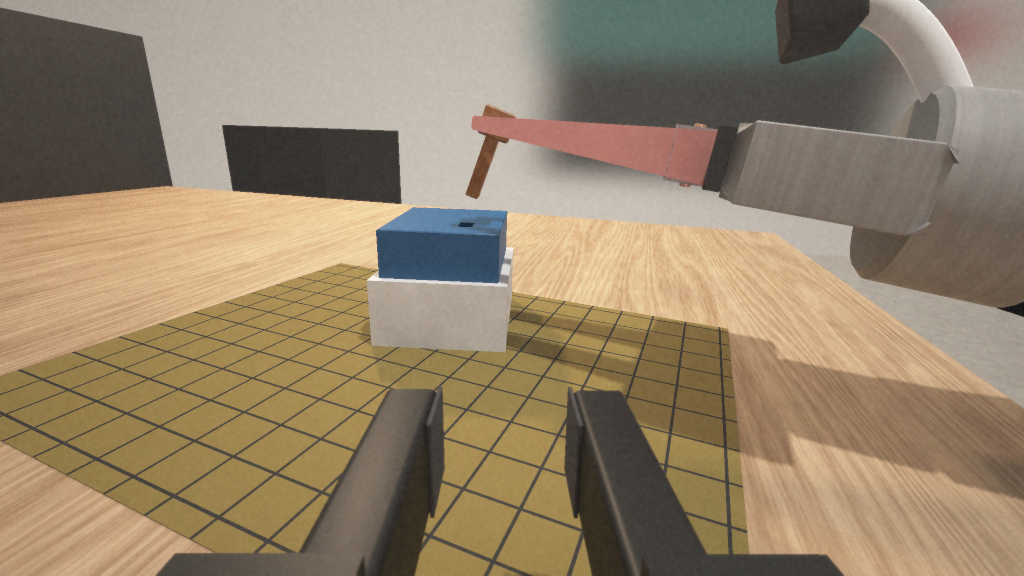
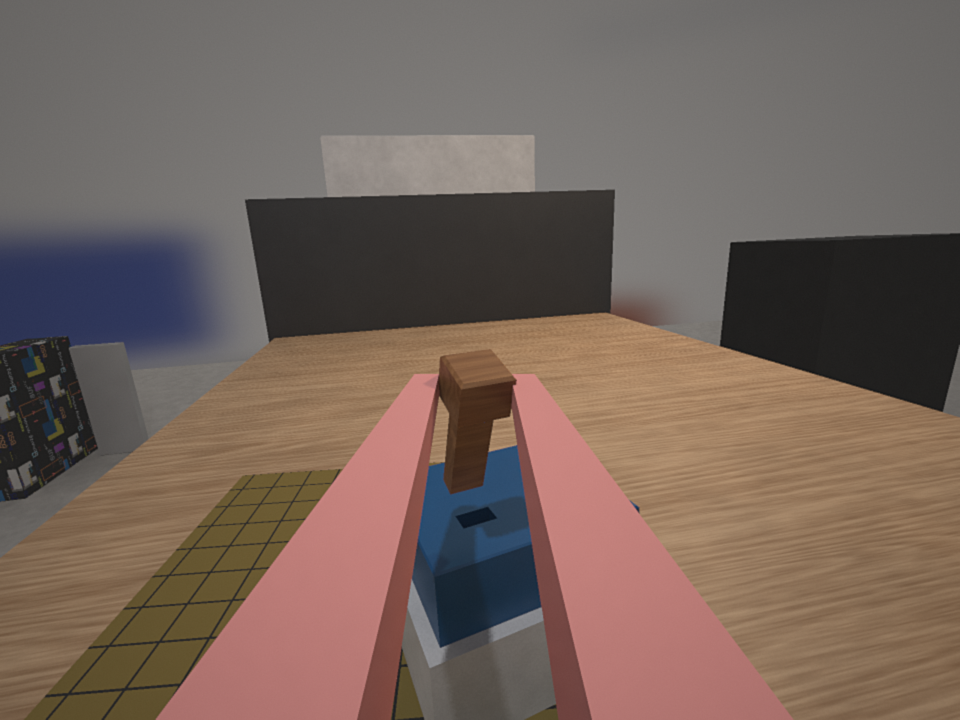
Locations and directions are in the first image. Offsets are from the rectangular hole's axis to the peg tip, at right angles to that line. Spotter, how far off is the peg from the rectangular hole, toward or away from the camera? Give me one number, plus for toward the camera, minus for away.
+6.5 mm
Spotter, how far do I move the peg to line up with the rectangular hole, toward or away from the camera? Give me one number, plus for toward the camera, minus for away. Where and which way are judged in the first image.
-6.5 mm
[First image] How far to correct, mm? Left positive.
3.4 mm
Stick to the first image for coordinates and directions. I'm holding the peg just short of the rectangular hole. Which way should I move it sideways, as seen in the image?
Left.
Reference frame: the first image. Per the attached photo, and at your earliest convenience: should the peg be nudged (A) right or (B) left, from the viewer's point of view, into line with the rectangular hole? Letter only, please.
B
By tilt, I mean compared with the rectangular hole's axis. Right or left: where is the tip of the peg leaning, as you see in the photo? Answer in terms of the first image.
left
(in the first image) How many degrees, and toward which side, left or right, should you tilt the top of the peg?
19 degrees, left
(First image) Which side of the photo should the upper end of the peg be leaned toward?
The left.
